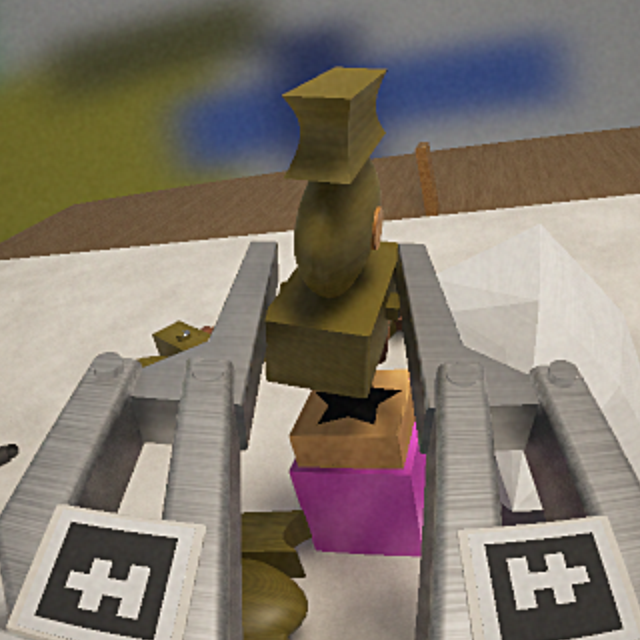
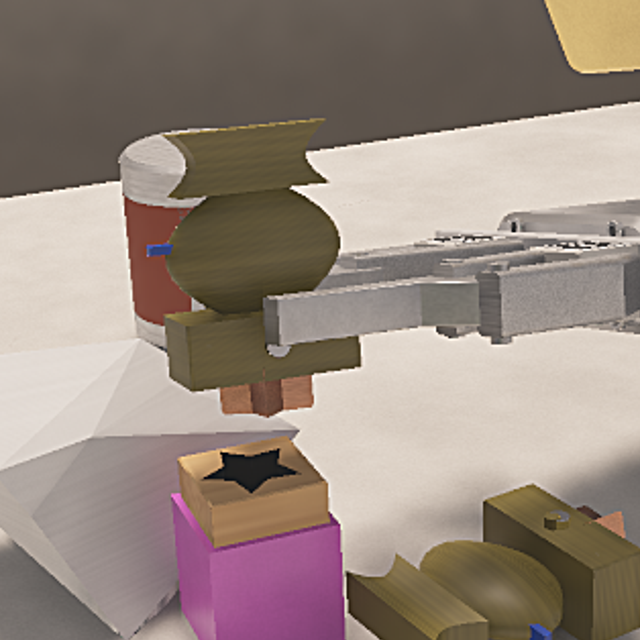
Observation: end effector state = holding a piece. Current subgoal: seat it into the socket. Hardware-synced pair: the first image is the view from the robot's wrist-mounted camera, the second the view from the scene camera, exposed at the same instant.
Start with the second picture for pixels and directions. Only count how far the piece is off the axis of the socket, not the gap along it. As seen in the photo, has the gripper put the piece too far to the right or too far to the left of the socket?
It has put it too far to the right.
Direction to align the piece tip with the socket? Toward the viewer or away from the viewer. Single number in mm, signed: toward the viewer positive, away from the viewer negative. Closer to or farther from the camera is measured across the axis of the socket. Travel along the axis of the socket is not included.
1.6
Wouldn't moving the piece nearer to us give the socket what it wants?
Yes
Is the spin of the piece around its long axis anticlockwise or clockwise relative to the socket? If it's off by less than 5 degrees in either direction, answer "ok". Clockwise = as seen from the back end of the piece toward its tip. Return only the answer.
ok
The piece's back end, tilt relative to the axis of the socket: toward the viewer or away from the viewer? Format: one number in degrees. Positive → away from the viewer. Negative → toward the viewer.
13
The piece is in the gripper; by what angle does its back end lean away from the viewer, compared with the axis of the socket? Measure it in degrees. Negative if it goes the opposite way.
13
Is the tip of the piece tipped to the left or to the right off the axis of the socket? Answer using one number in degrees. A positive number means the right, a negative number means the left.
1
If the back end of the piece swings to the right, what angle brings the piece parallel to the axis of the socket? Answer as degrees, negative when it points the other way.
1
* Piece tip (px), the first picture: (339, 364)
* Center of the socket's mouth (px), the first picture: (354, 400)
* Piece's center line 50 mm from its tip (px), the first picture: (341, 136)
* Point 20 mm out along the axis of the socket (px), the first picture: (338, 327)
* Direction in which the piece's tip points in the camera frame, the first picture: [0.01, 0.92, 0.39]
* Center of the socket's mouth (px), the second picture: (250, 468)
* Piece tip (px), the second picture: (268, 407)
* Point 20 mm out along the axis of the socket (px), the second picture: (244, 385)
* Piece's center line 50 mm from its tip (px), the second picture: (247, 176)
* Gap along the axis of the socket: 13.6 mm
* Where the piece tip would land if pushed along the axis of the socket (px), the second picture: (271, 464)
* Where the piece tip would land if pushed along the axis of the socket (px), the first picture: (350, 412)
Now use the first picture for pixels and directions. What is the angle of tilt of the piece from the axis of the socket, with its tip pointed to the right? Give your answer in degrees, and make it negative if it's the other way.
-11
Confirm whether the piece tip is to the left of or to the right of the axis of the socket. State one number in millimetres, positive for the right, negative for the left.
-1.6
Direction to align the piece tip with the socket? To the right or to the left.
Right
